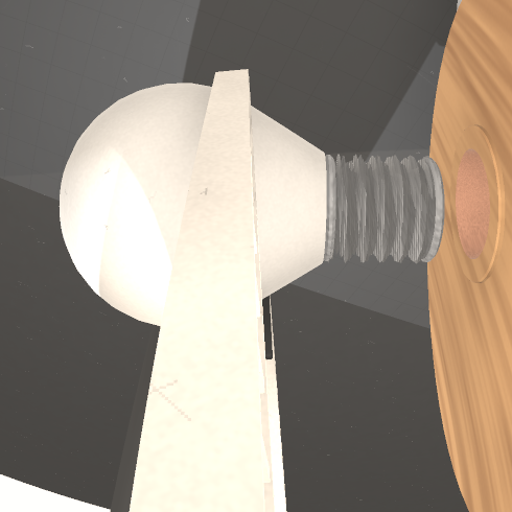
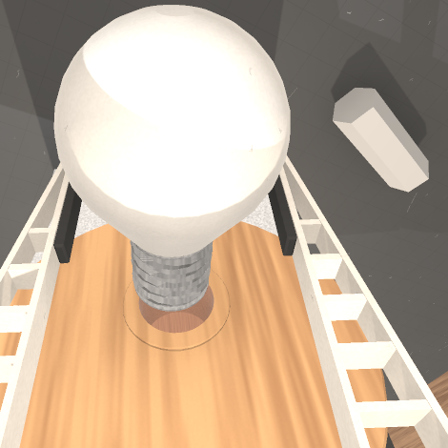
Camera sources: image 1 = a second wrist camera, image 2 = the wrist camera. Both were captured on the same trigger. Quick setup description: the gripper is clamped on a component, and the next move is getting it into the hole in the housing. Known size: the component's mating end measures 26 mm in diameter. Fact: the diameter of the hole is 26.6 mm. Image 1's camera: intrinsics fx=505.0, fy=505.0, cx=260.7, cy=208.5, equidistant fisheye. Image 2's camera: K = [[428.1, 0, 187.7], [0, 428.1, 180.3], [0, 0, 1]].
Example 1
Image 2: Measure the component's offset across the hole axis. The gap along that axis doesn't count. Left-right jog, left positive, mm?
-1.4 mm
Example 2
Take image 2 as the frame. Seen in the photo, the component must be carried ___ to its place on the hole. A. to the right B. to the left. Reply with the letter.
A
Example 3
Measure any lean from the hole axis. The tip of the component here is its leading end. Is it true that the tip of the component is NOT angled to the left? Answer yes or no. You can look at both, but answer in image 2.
no
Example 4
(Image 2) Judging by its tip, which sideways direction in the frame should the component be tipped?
Right
